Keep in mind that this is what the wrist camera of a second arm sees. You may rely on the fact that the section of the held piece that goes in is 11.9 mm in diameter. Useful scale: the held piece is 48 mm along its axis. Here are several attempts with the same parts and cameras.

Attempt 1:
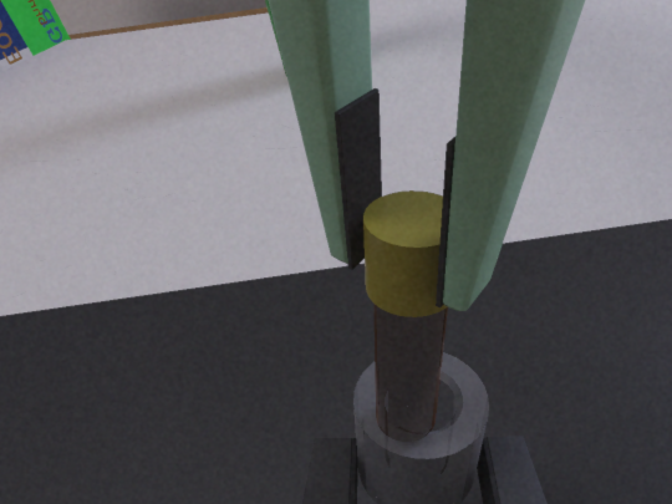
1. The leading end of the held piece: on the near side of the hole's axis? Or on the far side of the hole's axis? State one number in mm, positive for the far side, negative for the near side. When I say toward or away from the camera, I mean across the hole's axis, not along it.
-5.9
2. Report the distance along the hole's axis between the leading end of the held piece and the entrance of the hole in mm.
0.8 mm

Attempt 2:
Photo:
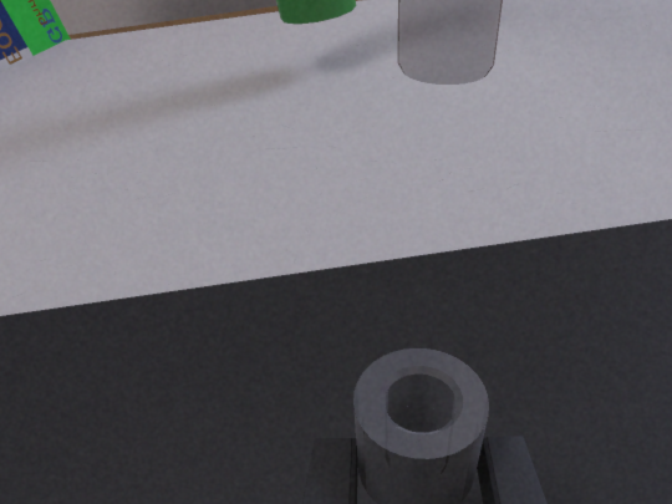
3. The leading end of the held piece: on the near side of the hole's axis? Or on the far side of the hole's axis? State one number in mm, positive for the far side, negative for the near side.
0.0
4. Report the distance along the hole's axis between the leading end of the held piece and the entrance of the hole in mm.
66.7 mm

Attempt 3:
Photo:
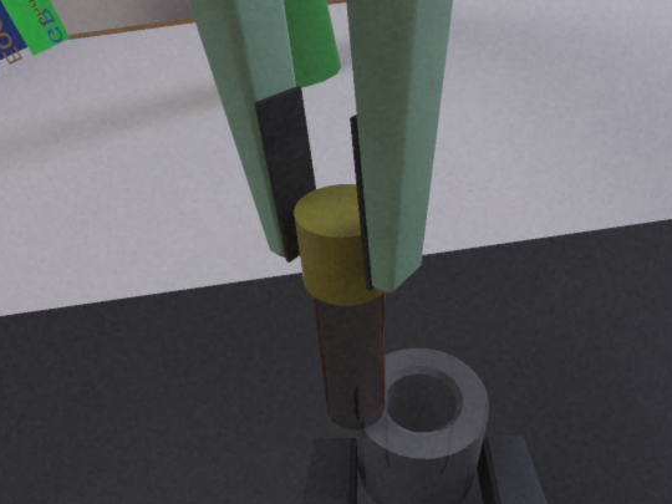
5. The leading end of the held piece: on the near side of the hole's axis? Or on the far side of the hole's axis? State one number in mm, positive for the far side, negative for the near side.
-2.6
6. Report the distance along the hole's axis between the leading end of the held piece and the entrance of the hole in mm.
0.1 mm

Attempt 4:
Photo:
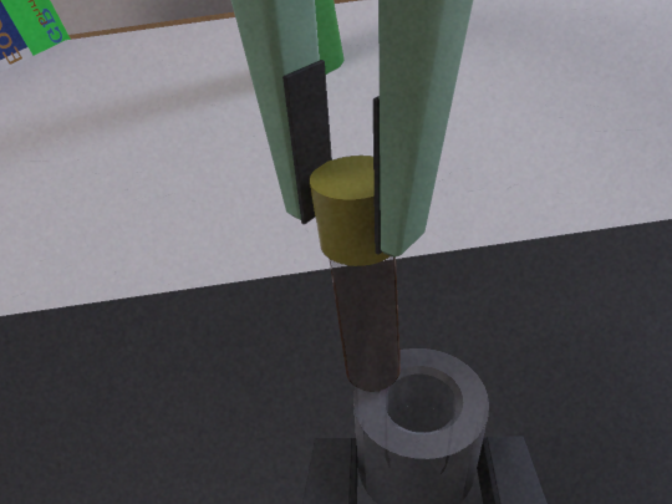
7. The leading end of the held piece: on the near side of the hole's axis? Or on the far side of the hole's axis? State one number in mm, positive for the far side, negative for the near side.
+6.3
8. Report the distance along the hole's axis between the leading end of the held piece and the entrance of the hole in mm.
0.4 mm

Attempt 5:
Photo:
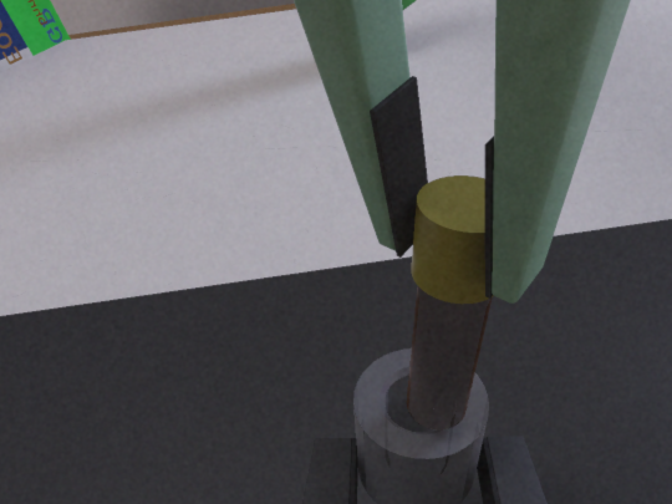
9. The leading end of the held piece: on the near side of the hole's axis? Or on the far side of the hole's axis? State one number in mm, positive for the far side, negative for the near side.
-3.9
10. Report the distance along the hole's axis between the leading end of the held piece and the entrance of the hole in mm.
3.0 mm

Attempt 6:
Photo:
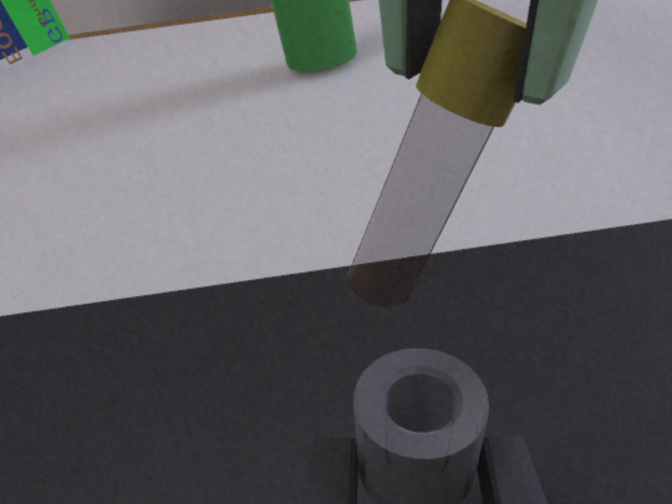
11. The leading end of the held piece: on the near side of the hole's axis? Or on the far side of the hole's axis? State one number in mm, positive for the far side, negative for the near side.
+4.6
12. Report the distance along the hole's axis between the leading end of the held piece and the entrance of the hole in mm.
26.2 mm
